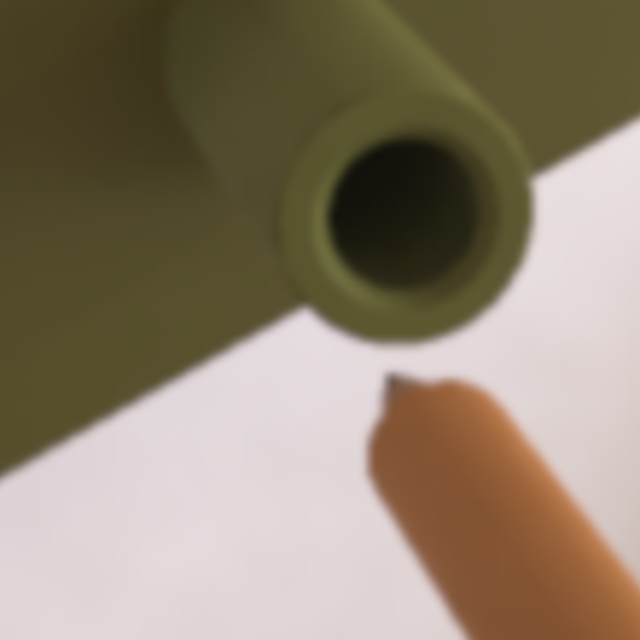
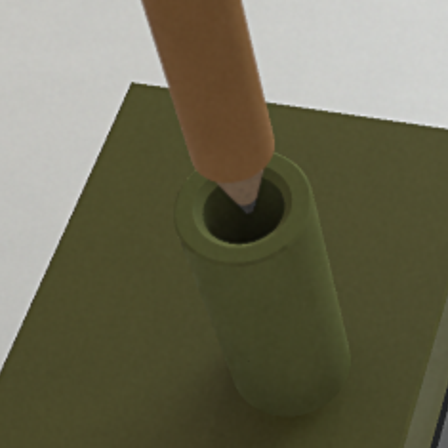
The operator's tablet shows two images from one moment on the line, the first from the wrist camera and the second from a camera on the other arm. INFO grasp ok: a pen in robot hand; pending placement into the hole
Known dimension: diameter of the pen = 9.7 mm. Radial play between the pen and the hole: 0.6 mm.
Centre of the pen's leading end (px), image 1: (391, 379)
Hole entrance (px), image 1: (407, 220)
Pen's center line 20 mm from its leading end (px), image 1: (474, 500)
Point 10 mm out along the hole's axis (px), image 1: (445, 266)
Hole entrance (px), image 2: (242, 204)
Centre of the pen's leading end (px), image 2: (248, 209)
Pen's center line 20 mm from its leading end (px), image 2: (221, 107)
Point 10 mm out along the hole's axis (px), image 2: (228, 159)
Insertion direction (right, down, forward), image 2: [0.23, 0.56, 0.79]
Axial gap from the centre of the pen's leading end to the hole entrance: 10.1 mm
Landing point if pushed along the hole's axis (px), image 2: (262, 254)
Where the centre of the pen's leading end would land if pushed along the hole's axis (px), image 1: (355, 327)
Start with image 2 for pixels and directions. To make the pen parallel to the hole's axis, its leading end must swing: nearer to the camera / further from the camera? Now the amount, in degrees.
0 degrees
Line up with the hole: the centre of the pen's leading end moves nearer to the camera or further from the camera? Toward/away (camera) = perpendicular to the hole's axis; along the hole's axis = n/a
Further
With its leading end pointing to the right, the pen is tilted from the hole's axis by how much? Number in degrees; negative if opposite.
-1
